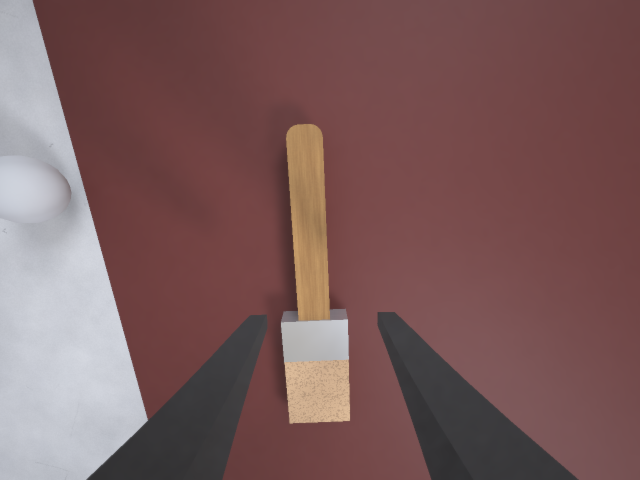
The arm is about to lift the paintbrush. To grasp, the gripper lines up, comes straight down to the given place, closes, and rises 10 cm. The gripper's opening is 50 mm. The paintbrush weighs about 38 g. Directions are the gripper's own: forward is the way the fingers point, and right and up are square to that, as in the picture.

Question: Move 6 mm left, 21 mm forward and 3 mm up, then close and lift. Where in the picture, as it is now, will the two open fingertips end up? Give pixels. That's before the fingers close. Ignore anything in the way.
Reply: (263, 295) and (358, 293)

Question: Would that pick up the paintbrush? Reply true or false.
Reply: false

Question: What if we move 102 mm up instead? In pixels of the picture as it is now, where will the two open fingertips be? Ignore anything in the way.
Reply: (248, 70) and (384, 66)

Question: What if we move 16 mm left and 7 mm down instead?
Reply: (233, 335) and (341, 333)

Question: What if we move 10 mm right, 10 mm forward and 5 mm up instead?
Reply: (290, 300) and (392, 297)

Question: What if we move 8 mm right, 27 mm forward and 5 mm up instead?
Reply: (289, 287) and (381, 285)

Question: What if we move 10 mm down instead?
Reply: (268, 339) and (376, 336)

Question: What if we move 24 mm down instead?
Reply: (270, 366) and (376, 364)

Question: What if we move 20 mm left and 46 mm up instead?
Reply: (212, 219) and (332, 216)
